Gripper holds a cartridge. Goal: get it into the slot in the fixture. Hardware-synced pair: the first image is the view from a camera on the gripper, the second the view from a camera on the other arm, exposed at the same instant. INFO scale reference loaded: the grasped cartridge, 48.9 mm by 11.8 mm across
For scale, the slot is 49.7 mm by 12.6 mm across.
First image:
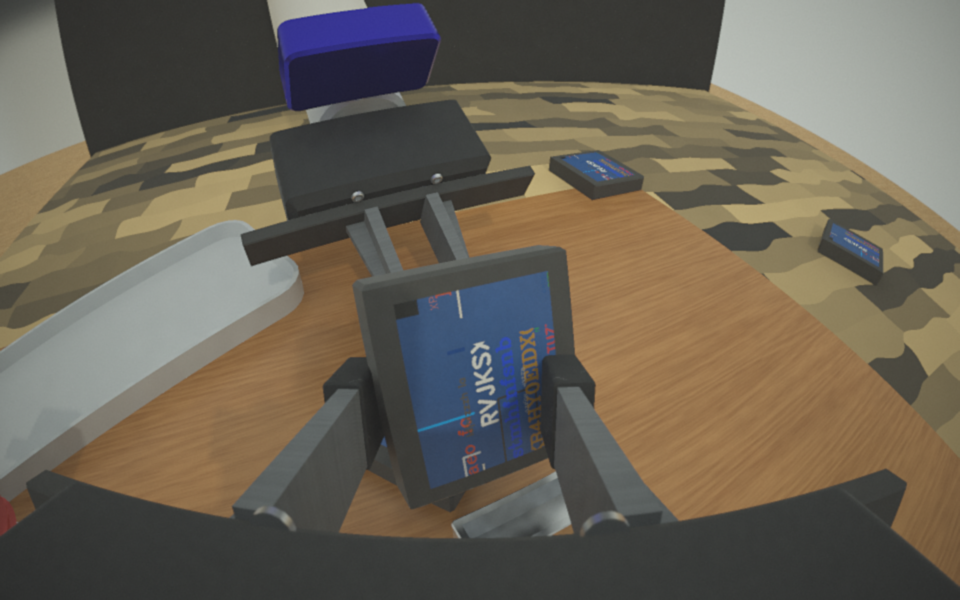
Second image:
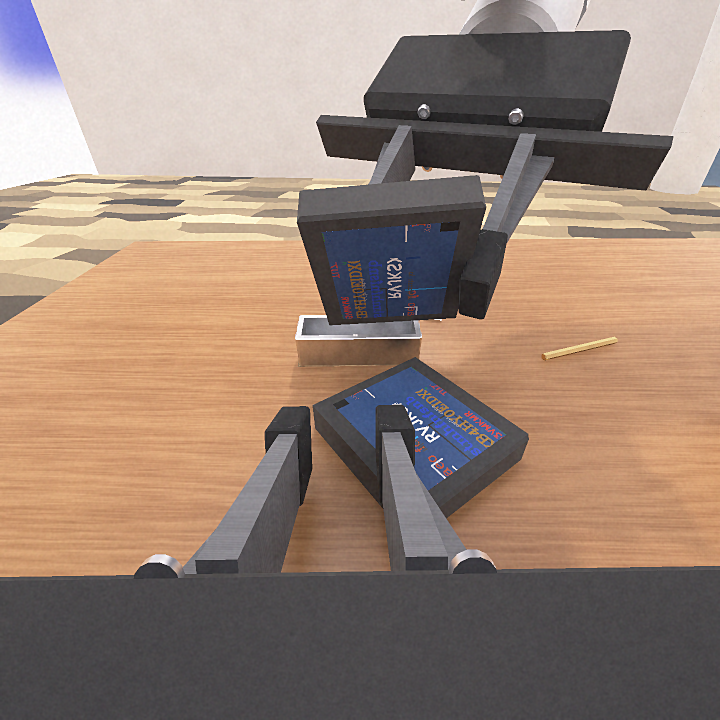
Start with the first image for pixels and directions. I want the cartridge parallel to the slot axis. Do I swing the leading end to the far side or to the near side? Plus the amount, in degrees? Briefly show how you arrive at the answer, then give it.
If it were straight, the cartridge would be seen about 35° from end-on
It's seen about 56° from end-on
Its tail end leans 56 - 35 = 21° to the far side, so its leading end points to the near side
Answer: 21 deg to the far side

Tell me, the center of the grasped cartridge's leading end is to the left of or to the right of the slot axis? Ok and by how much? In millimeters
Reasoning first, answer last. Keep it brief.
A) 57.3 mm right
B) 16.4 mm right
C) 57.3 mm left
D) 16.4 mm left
Leading end at x=491, y=469, slot at x=549, y=503
Gap along the axis ≈ 15.1 mm
Pushed straight in, it lands at x=492, y=498
Its miss has a component of 57.2 px left
Scale that way ≈ 3.49 px/mm
Offset = 57.2 / 3.49 = 16.4 mm
Answer: D

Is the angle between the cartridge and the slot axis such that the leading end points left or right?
right

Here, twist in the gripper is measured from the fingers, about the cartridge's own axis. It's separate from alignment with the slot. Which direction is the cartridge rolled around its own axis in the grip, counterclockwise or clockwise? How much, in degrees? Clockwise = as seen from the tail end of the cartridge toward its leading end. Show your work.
Across its leading end, its midline runs from x=408, y=499 to x=565, y=439
Square in the fingers, that would run from x=405, y=477 to x=579, y=457
So it's rolled about 25° counterclockwise
Answer: 25 deg counterclockwise

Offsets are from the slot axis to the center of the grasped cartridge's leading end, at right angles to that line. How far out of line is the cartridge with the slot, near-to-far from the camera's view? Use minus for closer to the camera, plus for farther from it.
+0.6 mm

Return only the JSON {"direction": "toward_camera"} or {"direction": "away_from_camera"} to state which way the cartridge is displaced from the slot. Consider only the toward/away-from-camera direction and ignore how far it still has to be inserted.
{"direction": "away_from_camera"}

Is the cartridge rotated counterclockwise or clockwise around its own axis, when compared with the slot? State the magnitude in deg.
1 deg clockwise
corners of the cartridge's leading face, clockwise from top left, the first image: x=402, y=489, x=555, y=433, x=575, y=446, x=414, y=509
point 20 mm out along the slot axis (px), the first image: x=556, y=463
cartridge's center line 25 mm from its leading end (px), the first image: x=479, y=384
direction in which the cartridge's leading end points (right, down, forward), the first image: [0.13, 0.97, 0.21]
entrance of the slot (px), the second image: x=358, y=325
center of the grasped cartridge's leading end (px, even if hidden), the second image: x=391, y=310
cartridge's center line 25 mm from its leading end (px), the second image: x=390, y=269
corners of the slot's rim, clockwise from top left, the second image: x=304, y=317, x=412, y=316, x=415, y=333, x=301, y=335
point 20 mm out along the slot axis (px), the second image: x=357, y=286
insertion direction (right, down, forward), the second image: [0.01, 0.73, 0.68]
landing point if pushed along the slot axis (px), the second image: x=389, y=339
